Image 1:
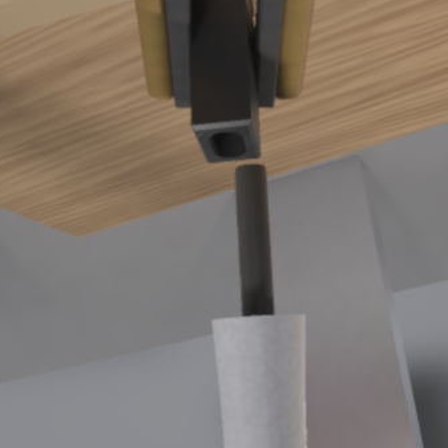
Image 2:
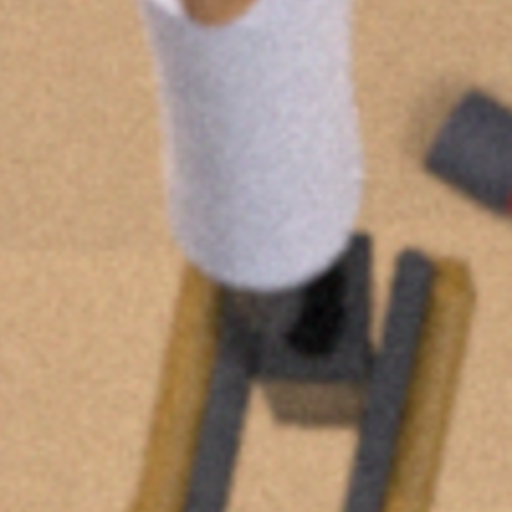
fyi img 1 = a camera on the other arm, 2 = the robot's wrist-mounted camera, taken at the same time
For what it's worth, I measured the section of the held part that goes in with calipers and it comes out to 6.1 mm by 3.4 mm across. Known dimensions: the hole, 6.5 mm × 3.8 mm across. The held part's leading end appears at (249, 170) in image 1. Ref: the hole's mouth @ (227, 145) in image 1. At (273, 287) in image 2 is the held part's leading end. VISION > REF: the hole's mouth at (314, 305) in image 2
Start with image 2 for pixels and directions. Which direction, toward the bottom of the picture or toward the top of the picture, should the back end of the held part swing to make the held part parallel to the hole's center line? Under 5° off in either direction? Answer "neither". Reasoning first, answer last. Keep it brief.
Tip at (273, 287)
30 mm back along its center line: (255, 79)
If it were straight, that would be at (244, 187)
The difference has a component of 109.3 px toward the top of the picture
At about 21.0 px/mm, that's 109.3 / 21.0 = 5.2 mm
Its back end leans asin(5.2 / 30) = 10° that way, so its tip points toward the bottom of the picture
Answer: down
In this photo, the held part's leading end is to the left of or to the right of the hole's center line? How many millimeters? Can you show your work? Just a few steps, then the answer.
Tip at (273, 287), hole at (314, 305)
Gap along the axis ≈ 3.0 mm
Pushed straight in, it lands at (275, 295)
Its miss has a component of 38.1 px to the left
Scale that way ≈ 17.12 px/mm
Offset = 38.1 / 17.12 = 2.2 mm
Answer: 2.2 mm left
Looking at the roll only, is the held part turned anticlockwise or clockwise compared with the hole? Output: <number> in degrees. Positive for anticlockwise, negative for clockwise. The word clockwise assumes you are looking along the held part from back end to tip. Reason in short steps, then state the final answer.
Across its tip, its midline runs from (244, 281) to (302, 293)
Matched to the hole, that would run from (244, 286) to (302, 288)
So it's rolled about 10° clockwise
Answer: -10
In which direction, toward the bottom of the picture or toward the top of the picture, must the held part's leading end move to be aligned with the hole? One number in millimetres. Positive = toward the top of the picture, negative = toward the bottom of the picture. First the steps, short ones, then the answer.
Tip at (273, 287), hole at (314, 305)
Gap along the axis ≈ 3.0 mm
Pushed straight in, it lands at (275, 295)
Its miss has a component of 10.1 px toward the top of the picture
Scale that way ≈ 16.95 px/mm
Offset = 10.1 / 16.95 = 0.6 mm
Answer: -0.6
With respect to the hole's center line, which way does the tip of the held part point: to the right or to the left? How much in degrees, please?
1° left
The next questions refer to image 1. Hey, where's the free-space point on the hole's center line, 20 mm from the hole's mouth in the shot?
(234, 323)
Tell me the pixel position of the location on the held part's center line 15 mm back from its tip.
(257, 307)
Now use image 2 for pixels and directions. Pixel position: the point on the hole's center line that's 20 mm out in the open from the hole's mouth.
(302, 246)
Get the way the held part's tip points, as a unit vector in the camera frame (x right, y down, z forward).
[0.05, 0.27, 0.96]
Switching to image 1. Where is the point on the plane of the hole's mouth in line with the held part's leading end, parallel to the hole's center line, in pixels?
(248, 145)
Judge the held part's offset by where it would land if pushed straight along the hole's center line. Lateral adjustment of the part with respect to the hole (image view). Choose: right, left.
Left
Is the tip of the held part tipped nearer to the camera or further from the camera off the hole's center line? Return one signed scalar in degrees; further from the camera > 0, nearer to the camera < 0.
-10
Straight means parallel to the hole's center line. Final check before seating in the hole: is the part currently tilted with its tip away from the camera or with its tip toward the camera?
It is tilted with its tip 10° toward the camera.
